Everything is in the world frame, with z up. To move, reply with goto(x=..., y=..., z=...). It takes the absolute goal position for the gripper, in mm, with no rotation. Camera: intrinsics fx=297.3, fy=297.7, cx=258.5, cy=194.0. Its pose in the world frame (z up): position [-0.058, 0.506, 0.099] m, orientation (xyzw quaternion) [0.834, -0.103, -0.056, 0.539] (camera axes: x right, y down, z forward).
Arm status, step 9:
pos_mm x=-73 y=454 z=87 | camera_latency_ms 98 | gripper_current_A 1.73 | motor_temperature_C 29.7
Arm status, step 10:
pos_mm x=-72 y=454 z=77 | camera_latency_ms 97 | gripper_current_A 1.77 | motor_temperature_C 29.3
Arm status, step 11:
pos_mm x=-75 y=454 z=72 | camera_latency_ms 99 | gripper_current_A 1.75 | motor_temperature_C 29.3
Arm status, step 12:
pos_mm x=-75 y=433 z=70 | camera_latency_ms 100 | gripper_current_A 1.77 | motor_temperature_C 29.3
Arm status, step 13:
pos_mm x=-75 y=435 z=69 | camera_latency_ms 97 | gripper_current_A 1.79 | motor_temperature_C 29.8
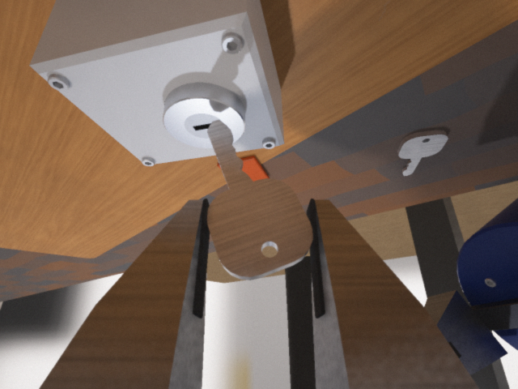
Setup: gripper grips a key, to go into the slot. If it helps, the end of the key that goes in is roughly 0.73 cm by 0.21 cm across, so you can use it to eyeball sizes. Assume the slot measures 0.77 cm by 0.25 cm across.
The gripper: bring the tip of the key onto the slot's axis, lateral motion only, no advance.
goto(x=-81, y=430, z=69)
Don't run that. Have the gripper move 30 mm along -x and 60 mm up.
goto(x=-105, y=435, z=129)
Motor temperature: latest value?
29.8 C
